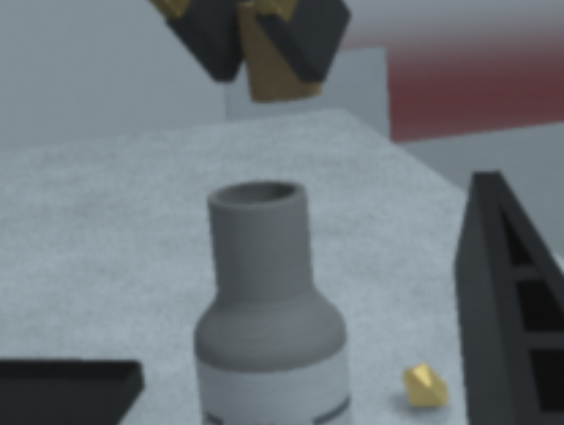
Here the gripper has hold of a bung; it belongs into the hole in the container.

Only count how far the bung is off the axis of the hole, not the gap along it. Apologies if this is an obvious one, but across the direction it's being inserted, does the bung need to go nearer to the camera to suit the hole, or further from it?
nearer
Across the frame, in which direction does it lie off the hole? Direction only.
right
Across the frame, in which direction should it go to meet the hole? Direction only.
left
